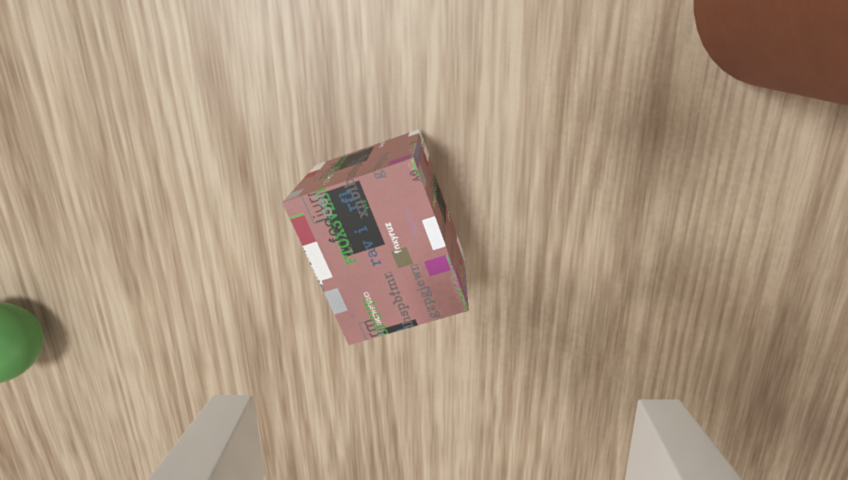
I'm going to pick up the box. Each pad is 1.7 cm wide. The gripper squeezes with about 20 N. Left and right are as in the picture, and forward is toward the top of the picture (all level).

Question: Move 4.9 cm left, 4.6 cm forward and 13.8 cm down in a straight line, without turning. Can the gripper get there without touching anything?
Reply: Yes
